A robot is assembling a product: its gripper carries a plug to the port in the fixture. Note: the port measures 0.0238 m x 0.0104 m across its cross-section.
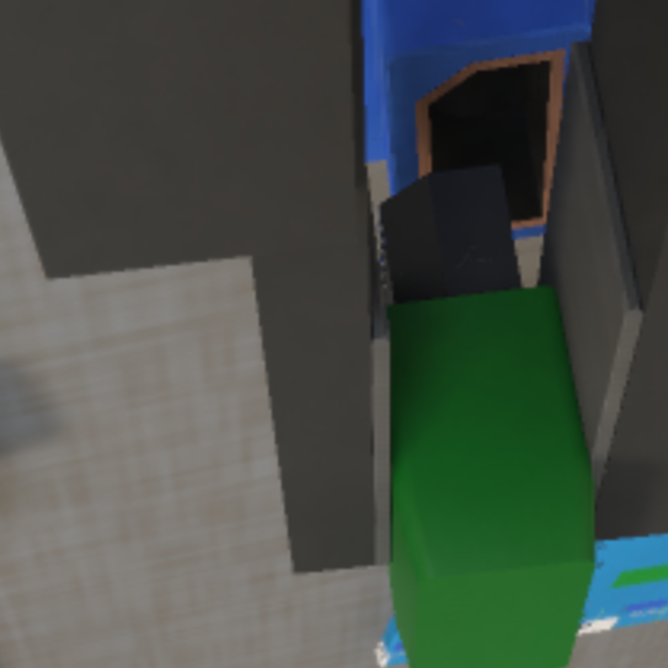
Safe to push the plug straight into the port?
No. Roll the plug 3° counterclockwise, as seen from its rear end. Move the plug 5.9 mm right. Then push it straight in.
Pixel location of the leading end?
[435, 247]
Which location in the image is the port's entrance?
[488, 152]
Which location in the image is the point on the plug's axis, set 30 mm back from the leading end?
[486, 558]
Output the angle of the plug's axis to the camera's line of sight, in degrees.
58°
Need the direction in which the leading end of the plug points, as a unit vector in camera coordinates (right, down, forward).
[-0.09, -0.91, 0.40]
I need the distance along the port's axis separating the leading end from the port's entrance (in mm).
8.8 mm
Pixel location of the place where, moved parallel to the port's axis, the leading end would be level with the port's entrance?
[423, 165]
